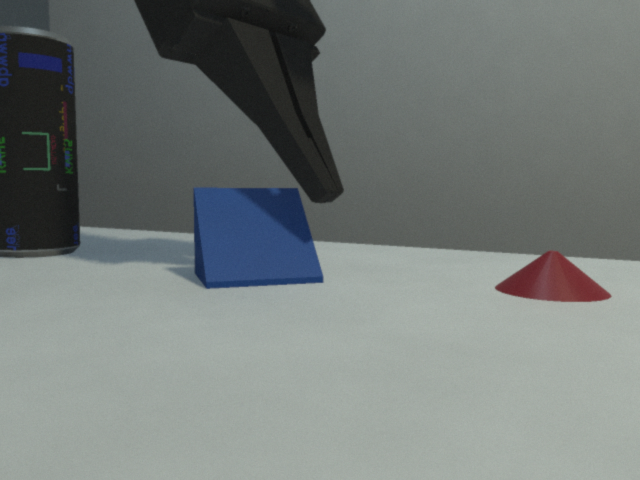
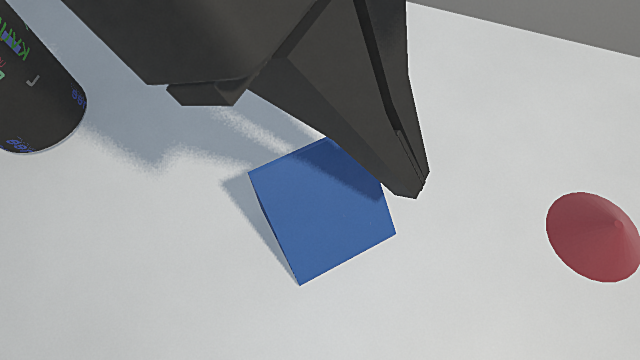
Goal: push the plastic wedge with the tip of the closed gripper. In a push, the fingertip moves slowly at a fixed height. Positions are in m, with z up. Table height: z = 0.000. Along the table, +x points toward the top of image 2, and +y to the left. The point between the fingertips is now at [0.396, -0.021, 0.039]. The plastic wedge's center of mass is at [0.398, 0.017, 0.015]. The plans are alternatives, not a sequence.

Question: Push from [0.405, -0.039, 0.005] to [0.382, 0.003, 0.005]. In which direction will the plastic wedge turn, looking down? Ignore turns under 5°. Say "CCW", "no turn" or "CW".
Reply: CW

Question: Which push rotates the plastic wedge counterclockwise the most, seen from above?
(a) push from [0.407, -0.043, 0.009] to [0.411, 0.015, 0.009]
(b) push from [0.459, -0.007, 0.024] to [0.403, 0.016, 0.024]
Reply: (a)

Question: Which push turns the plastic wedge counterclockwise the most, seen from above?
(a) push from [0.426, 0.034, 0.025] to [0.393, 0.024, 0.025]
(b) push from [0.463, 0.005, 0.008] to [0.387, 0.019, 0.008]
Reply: (a)

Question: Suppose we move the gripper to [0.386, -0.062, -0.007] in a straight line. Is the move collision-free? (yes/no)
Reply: no

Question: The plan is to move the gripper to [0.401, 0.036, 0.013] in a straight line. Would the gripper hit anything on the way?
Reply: Yes

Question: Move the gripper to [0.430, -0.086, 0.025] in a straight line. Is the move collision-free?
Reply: Yes.
